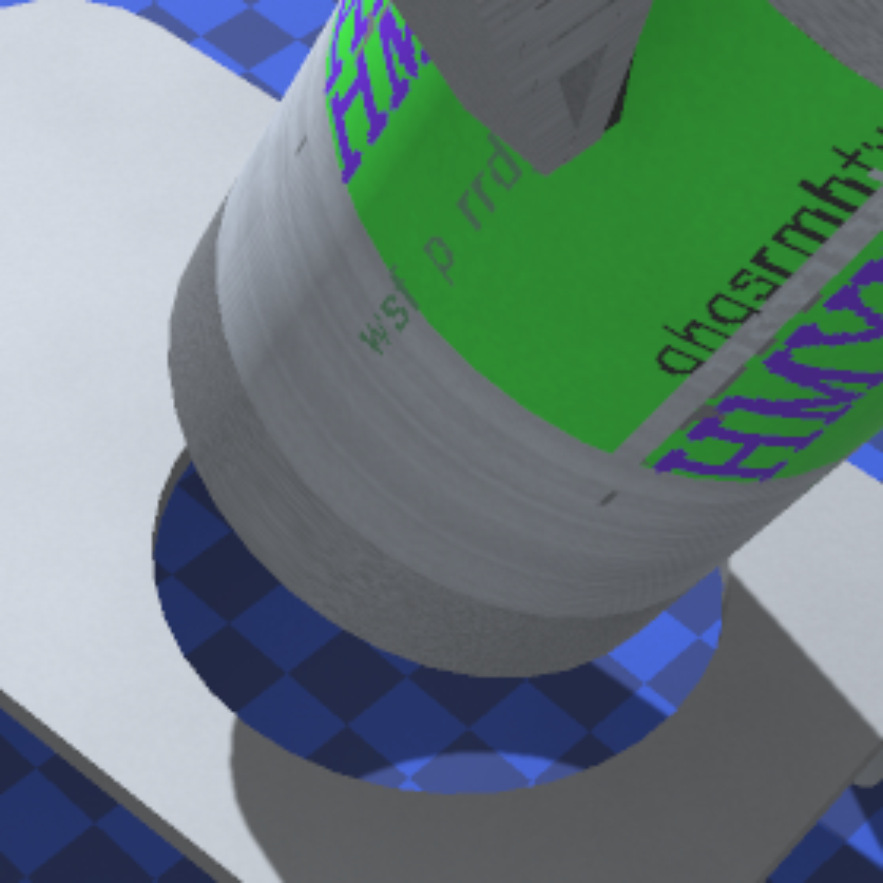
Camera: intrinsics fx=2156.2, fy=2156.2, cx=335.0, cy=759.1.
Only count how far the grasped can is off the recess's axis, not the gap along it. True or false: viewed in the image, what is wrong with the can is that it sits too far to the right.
False
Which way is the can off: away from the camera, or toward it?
away
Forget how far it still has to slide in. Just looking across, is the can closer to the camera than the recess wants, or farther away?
farther away
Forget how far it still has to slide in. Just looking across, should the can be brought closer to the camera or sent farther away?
closer
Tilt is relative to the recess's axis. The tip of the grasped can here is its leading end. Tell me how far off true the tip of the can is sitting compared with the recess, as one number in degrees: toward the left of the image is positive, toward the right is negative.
22°
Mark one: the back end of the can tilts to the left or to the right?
right
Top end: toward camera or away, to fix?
away
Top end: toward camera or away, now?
toward
